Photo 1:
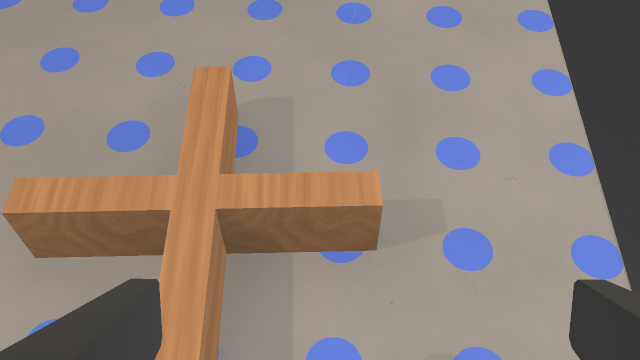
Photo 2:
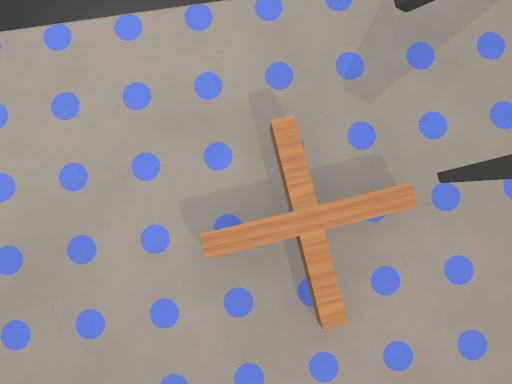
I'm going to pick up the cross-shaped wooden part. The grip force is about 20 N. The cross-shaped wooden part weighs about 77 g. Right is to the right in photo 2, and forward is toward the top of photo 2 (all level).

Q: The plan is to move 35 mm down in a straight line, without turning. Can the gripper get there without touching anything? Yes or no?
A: Yes
